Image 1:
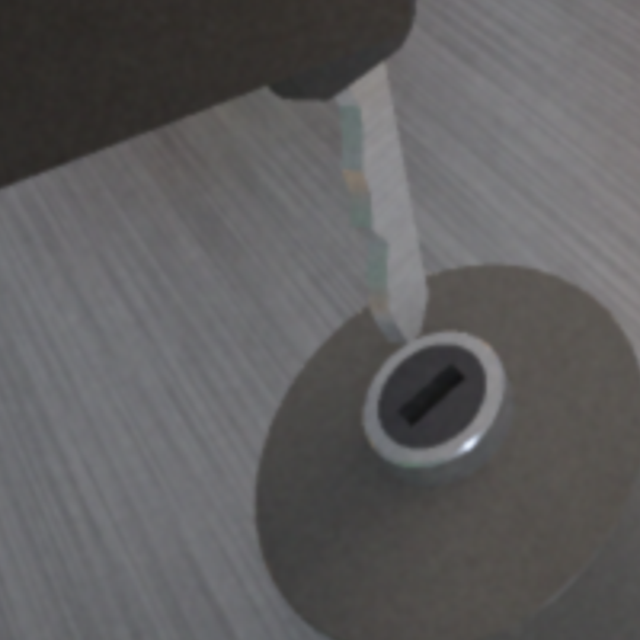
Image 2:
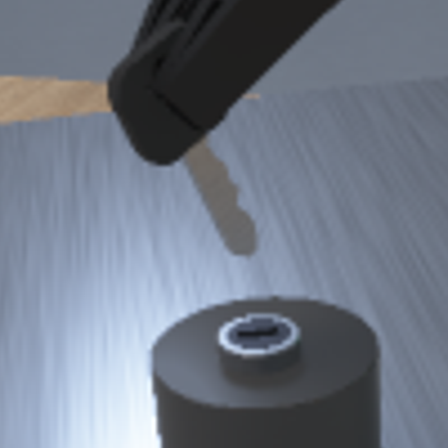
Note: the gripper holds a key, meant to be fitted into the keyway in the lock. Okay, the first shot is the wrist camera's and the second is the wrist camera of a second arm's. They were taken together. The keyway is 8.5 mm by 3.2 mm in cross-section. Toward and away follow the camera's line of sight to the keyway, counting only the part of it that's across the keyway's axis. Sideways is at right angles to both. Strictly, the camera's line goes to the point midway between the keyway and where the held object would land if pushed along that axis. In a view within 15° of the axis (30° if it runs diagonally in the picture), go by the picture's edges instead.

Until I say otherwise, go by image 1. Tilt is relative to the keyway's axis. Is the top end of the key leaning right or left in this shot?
Right.
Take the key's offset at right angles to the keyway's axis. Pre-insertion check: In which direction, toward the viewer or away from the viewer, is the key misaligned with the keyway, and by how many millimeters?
Toward the viewer, 5 mm
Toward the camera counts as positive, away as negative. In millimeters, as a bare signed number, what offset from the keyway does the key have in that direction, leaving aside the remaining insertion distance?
5
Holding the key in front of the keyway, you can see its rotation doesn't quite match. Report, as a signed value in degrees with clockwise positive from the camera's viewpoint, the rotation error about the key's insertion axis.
-31 degrees
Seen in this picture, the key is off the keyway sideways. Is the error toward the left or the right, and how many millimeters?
Toward the right, 1 mm
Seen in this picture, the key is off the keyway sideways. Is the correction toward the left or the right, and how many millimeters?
Toward the left, 1 mm
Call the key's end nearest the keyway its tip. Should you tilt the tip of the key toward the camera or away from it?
away
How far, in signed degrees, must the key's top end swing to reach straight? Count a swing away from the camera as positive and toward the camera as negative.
-16°
